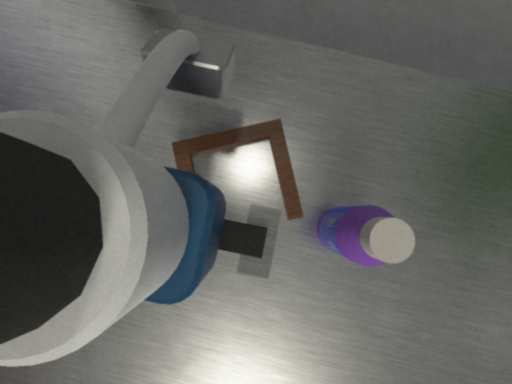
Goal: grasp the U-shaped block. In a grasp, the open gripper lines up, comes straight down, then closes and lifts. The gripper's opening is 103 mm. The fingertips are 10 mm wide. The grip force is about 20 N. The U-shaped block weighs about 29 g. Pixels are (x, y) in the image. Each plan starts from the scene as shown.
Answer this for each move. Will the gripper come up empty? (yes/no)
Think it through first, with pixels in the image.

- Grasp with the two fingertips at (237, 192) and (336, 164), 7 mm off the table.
Way in: clear.
The fingers overlap it by 5 mm from their tips.
Width at the pads: 15 mm
Once gripped, the pads press on it head-on.
Weight: about 29 g
Center of mass: (234, 168), 52 mm horizontally from the middle of where it's gripped
The pads can hold that.
Answer: no

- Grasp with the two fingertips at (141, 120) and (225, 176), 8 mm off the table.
Way in: clear.
The fingers overlap it by 4 mm from their tips.
Width at the pads: 25 mm
Once gripped, the pads press on it about 20° from head-on.
Weight: about 29 g
Center of mass: (234, 168), 54 mm horizontally from the middle of where it's gripped
The pads can hold that.
Answer: no

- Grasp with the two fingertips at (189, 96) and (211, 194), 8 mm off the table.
Way in: clear.
The fingers overlap it by 4 mm from their tips.
Width at the pads: 14 mm
Once gripped, the pads press on it head-on.
Weight: about 29 g
Center of mass: (234, 168), 42 mm horizontally from the middle of where it's gripped
The pads can hold that.
Answer: no
